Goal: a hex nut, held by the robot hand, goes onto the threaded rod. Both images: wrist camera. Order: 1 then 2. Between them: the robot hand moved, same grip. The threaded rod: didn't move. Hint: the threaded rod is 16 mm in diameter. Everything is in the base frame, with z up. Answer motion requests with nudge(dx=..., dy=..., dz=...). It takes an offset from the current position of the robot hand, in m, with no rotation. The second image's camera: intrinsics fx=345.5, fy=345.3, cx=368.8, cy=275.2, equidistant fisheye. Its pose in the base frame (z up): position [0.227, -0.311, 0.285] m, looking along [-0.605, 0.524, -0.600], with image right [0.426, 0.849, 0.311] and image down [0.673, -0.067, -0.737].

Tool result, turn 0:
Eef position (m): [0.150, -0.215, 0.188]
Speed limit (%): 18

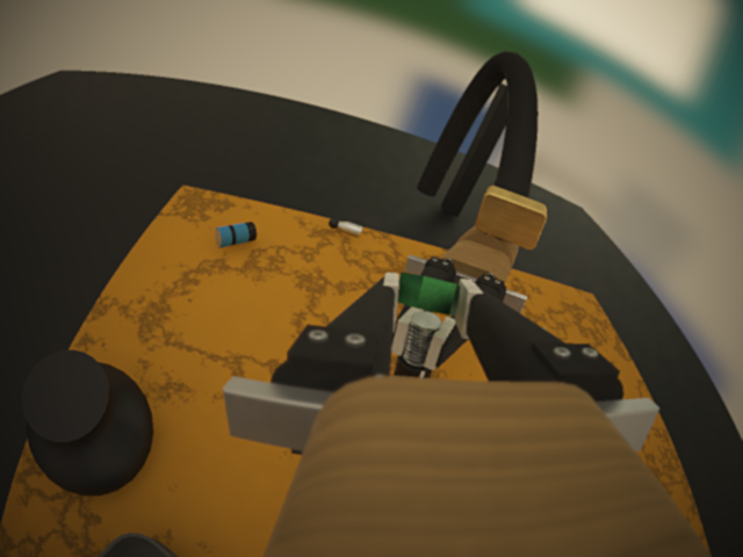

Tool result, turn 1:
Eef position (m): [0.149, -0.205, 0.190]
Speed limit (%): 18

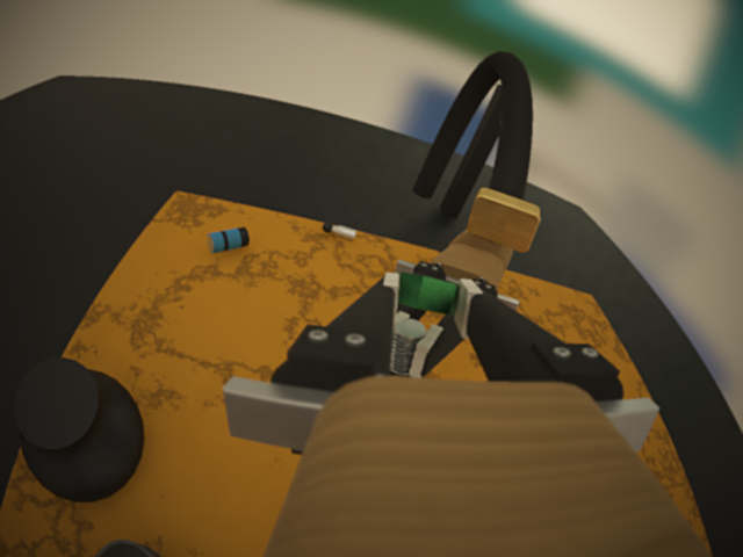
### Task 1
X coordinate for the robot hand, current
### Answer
0.149 m
